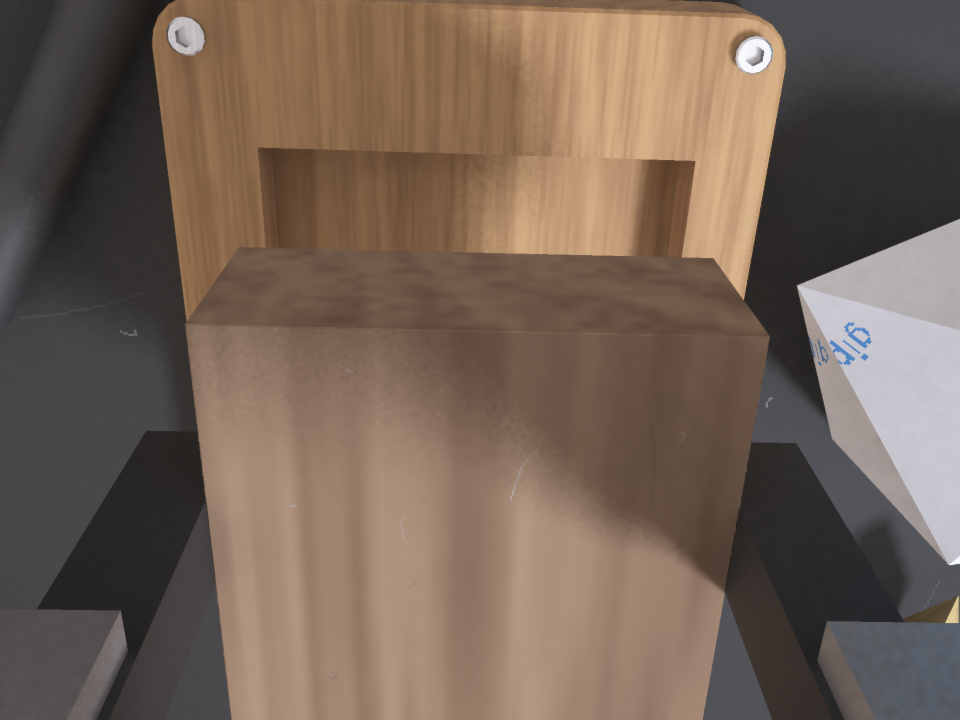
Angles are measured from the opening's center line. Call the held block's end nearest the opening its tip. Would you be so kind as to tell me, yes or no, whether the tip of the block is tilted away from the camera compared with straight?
Yes
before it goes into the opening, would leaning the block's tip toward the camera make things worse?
no
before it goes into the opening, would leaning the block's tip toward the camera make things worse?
no
